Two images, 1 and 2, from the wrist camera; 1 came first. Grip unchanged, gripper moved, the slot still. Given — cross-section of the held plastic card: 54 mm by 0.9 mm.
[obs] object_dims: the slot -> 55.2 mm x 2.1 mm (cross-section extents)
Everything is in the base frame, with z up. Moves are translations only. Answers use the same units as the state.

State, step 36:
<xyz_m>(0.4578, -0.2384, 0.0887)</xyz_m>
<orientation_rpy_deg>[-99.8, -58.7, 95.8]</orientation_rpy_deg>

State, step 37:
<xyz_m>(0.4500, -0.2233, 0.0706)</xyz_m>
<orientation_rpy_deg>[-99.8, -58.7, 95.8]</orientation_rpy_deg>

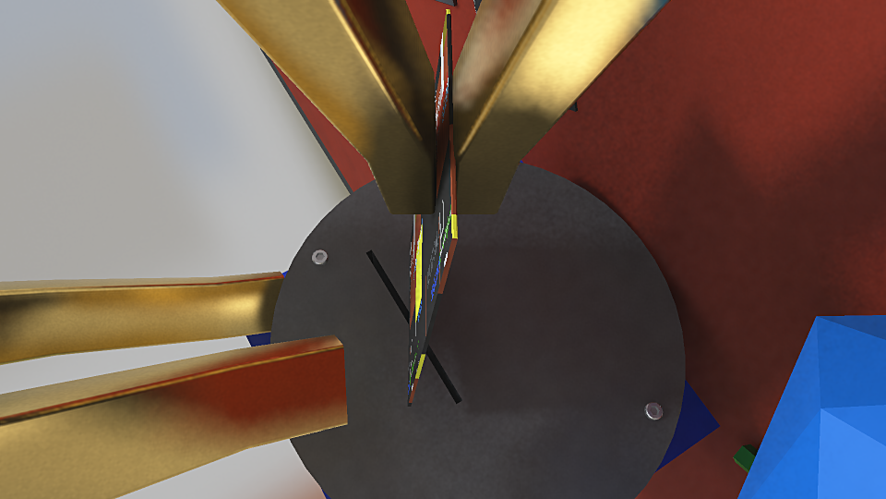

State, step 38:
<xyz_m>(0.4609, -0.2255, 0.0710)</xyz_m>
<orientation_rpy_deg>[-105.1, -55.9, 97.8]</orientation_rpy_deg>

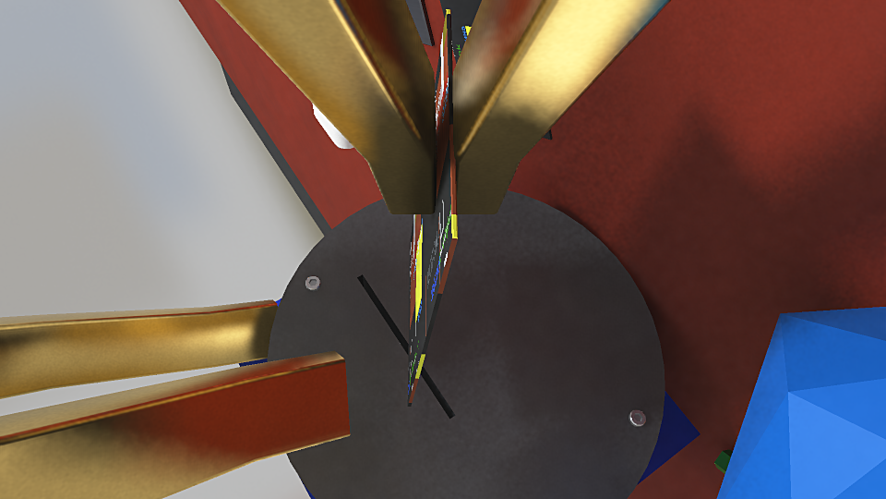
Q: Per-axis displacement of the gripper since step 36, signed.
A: (0.0031, 0.0129, -0.0177)

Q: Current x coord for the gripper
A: 0.4609 m
